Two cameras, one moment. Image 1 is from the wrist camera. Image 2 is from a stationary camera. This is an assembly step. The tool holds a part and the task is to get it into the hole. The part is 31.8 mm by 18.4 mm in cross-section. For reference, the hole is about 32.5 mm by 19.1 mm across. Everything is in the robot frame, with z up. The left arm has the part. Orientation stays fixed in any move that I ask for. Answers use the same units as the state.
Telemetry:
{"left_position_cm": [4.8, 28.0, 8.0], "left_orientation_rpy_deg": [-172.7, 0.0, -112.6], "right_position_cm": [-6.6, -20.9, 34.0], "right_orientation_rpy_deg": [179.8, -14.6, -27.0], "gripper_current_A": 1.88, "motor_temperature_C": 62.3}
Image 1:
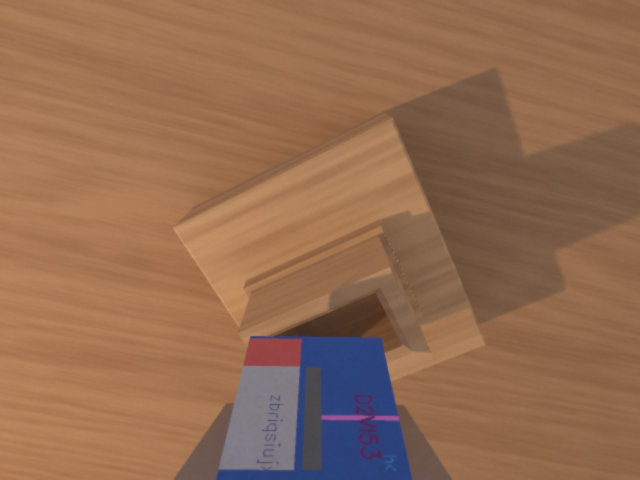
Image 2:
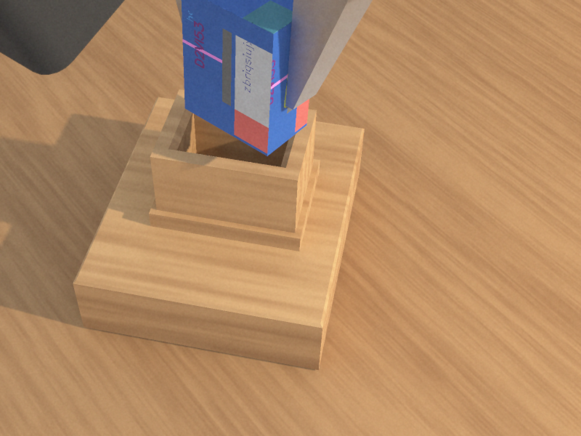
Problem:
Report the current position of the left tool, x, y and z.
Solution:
[4.8, 28.0, 8.0]

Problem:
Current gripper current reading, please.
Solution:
1.88 A

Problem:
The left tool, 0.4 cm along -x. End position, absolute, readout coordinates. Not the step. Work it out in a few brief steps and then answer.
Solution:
Now at [4.8, 28.0, 8.0]
Move by [-0.4, 0.0, 0.0]
x: 4.8 - 0.4 = 4.4
y: 28.0 + 0.0 = 28.0
z: 8.0 + 0.0 = 8.0
Answer: [4.4, 28.0, 8.0]
